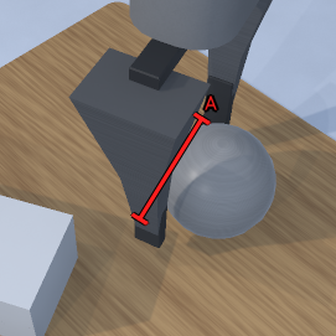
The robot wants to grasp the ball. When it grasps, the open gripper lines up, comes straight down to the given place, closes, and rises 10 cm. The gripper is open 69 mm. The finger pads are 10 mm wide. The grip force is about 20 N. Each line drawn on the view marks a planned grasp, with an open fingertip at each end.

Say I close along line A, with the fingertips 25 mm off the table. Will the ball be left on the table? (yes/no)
yes
